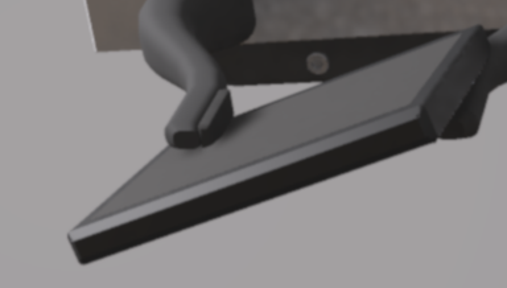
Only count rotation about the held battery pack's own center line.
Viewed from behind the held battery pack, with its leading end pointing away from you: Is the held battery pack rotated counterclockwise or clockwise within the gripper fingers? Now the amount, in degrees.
clockwise, 18°

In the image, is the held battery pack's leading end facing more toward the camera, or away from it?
toward

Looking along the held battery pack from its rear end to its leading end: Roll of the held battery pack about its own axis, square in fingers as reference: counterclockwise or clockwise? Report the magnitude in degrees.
clockwise, 18°
